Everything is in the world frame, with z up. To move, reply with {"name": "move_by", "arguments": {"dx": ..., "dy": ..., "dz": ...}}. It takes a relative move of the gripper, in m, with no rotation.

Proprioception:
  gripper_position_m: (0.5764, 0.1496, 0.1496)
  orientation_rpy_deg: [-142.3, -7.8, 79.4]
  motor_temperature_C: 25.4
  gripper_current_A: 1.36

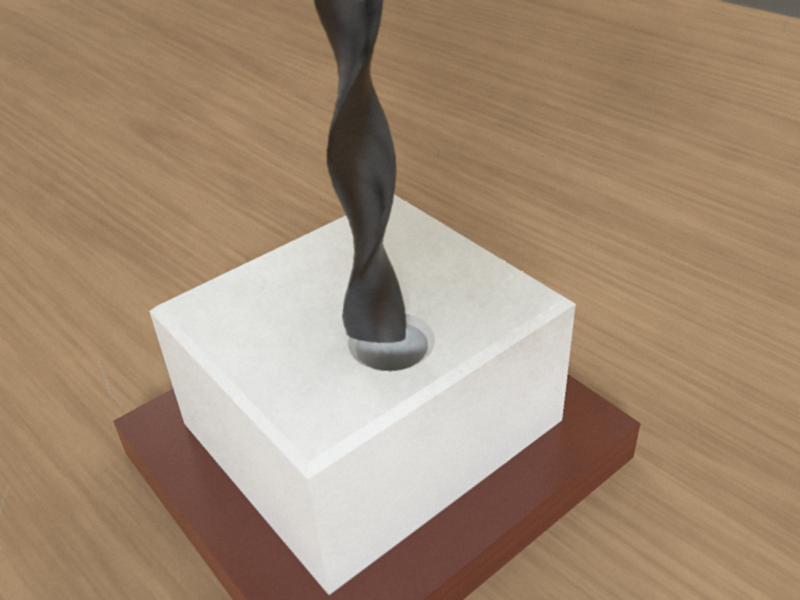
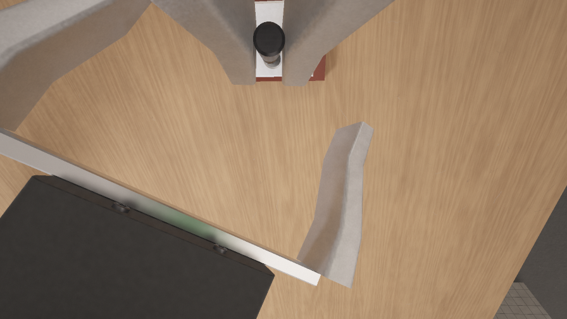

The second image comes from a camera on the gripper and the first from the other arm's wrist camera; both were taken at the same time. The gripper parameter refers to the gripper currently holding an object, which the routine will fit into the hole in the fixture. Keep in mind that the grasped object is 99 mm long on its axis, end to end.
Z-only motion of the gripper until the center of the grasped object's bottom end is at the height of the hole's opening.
{"name": "move_by", "arguments": {"dx": 0.0000, "dy": 0.0000, "dz": -0.0012}}
